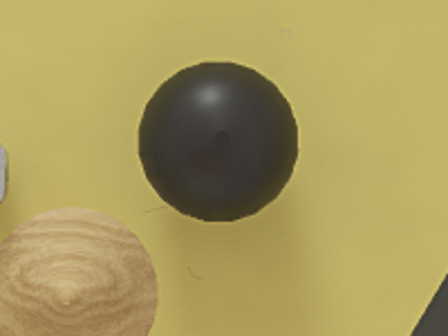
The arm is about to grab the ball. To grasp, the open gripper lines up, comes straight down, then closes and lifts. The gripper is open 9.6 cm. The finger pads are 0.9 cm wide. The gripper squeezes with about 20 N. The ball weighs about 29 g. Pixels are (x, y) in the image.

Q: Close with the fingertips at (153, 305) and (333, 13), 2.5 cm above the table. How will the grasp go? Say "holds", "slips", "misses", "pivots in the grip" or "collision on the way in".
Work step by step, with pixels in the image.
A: Way in: clear.
The fingers overlap it by 2.0 cm from their tips.
Width at the pads: 4.3 cm
Once gripped, the pads press on it about 15° from head-on.
Weight: about 29 g
Center of mass: (218, 141), 0.8 cm horizontally from the middle of where it's gripped
The pads can hold that.
Answer: holds
